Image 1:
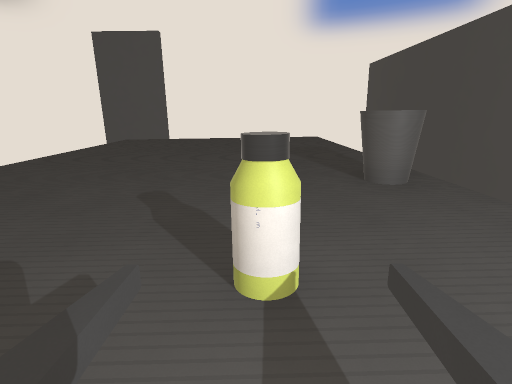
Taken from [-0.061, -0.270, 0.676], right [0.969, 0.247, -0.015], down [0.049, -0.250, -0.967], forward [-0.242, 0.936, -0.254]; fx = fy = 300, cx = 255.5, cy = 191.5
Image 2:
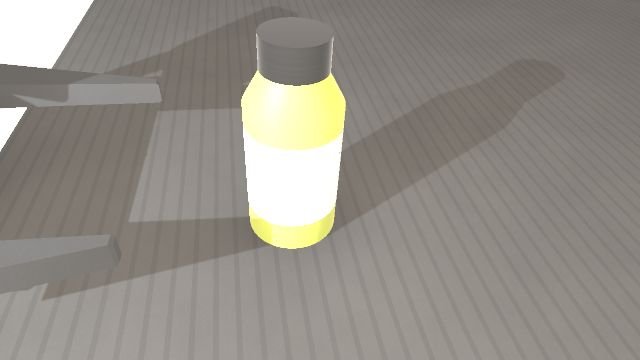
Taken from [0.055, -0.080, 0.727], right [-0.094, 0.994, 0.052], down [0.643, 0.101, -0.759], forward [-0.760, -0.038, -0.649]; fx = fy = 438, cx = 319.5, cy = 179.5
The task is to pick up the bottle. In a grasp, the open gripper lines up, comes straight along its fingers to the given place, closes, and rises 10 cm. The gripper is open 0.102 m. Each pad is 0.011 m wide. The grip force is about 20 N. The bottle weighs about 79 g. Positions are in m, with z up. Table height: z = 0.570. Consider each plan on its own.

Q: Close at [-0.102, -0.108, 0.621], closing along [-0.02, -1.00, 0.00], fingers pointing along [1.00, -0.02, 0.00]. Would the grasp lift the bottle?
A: Yes

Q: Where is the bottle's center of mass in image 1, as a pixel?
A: [265, 220]

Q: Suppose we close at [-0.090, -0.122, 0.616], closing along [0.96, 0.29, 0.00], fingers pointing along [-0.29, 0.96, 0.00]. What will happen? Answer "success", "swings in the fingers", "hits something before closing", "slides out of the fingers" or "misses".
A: misses

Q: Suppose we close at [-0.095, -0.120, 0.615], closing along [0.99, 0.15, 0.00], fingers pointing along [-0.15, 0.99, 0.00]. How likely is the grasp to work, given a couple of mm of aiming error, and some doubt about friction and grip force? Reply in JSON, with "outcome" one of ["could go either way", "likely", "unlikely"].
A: {"outcome": "unlikely"}

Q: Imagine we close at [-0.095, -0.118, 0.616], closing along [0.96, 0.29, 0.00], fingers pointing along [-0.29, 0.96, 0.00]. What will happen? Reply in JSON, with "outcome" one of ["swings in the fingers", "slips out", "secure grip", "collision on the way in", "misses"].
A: {"outcome": "slips out"}

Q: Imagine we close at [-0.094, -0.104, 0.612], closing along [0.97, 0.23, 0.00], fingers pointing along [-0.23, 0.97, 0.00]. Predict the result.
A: It's held firmly, and lifts cleanly.

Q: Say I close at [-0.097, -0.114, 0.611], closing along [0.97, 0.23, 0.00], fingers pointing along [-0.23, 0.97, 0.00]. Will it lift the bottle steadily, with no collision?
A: No

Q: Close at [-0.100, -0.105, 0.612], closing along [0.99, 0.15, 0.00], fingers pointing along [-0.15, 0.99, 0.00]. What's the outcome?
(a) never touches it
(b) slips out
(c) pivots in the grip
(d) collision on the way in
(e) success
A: e

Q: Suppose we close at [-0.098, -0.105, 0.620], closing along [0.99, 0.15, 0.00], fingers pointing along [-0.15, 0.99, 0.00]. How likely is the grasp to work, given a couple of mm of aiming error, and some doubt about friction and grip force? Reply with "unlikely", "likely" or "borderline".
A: likely
